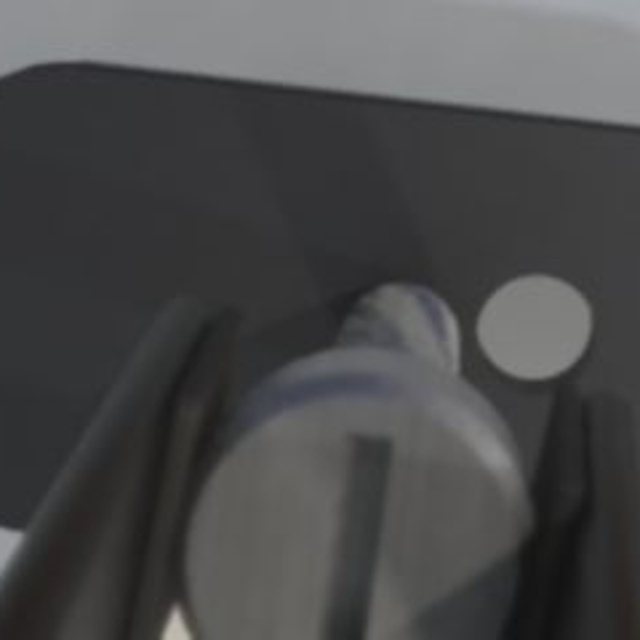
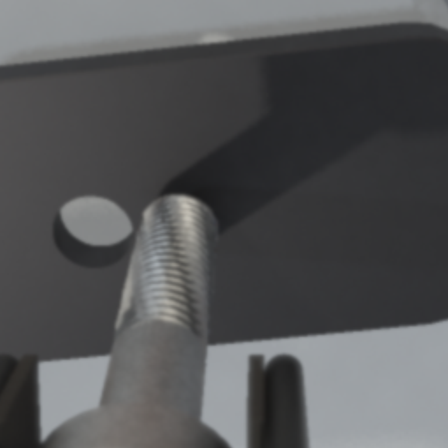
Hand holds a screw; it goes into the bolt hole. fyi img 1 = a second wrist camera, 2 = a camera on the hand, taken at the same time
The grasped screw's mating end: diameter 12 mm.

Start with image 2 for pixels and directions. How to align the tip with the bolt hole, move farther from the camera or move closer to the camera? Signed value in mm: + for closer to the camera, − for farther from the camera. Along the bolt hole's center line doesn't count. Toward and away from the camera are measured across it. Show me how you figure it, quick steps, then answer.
Tip at (178, 228), bolt hole at (92, 232)
Gap along the axis ≈ 3.7 mm
Pushed straight in, it lands at (180, 217)
Its miss has a component of 34.6 px closer to the camera
Scale that way ≈ 5.77 px/mm
Offset = 34.6 / 5.77 = 6.0 mm
So: -6.0
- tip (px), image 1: (400, 339)
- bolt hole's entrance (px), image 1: (536, 335)
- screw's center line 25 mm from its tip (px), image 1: (387, 397)
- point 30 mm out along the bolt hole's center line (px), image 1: (549, 405)
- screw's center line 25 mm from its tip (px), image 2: (165, 316)
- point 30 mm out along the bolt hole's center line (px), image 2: (59, 340)
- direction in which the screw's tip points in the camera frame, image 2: [0.00, -0.38, 0.93]
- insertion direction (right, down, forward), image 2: [0.00, -0.38, 0.93]
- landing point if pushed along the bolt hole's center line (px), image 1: (401, 332)
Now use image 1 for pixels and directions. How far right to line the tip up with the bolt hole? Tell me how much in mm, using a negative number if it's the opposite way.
14.0
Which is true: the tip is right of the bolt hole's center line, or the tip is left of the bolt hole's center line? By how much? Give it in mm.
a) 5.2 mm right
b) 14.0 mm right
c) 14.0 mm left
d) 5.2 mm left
c
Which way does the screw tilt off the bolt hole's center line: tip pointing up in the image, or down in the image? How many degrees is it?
0 deg
